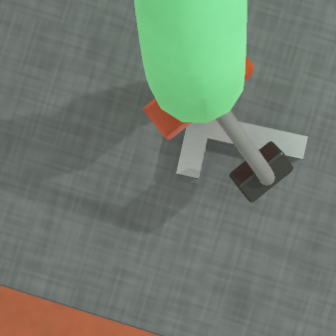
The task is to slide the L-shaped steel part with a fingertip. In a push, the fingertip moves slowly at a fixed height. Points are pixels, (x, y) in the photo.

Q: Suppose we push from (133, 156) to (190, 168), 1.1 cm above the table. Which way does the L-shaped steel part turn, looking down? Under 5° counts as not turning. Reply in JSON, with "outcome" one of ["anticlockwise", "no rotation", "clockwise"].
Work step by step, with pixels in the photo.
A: In the photo, it goes mostly right.
The center of mass is at (232, 140).
The push's line passes below the center of mass.
Pushing right, below the center of mass, turns it counterclockwise.
Answer: {"outcome": "anticlockwise"}
